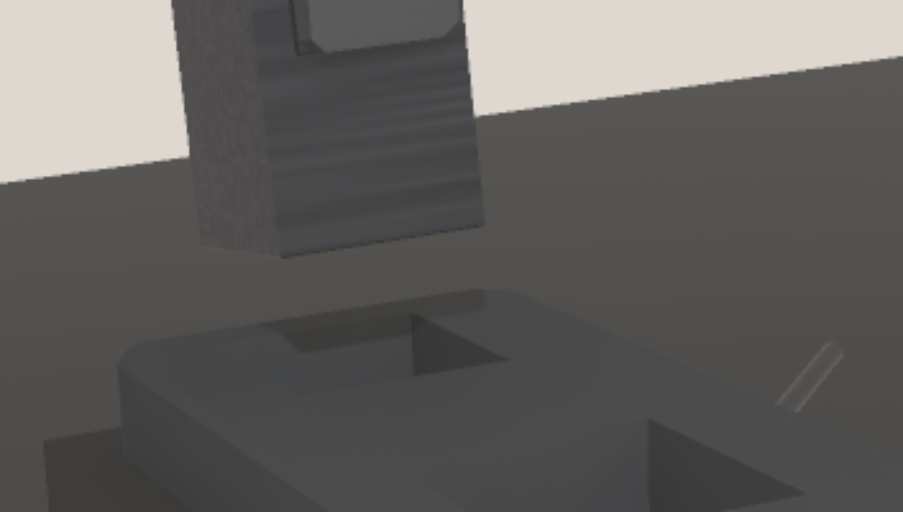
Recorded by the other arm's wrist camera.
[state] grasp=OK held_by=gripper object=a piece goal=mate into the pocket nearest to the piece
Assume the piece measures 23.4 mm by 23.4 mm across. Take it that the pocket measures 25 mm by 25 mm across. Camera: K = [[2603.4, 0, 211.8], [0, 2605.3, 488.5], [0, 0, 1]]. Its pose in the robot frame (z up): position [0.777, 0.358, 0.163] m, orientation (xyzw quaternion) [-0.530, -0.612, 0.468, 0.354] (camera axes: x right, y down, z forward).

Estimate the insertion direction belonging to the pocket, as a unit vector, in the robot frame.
[0.00, 0.00, -1.00]
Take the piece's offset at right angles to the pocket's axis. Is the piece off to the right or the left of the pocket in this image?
The left
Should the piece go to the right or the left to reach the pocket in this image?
The right
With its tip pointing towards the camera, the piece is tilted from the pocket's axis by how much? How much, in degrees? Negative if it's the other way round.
+7.3
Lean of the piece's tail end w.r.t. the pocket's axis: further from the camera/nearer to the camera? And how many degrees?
7.3 degrees further
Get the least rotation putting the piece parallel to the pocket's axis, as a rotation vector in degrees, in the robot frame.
[-5, 7, 0]
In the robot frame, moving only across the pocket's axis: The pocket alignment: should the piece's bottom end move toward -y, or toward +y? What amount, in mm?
1 mm +y
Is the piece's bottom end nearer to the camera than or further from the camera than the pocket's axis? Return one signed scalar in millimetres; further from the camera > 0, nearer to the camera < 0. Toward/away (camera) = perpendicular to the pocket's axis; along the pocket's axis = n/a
-4
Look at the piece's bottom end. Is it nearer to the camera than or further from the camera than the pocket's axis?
nearer
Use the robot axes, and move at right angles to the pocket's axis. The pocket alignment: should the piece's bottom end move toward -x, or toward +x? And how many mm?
5 mm -x
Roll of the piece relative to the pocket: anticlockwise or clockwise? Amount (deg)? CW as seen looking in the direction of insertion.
0.1 degrees anticlockwise
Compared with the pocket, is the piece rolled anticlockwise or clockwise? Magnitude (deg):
0.1 degrees anticlockwise
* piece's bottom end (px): (339, 237)
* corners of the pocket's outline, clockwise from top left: (212, 344), (410, 312), (509, 360), (297, 396)
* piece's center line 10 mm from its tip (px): (329, 145)
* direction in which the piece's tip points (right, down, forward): [0.12, 0.98, 0.18]
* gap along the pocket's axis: 14 mm
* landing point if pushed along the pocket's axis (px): (346, 363)
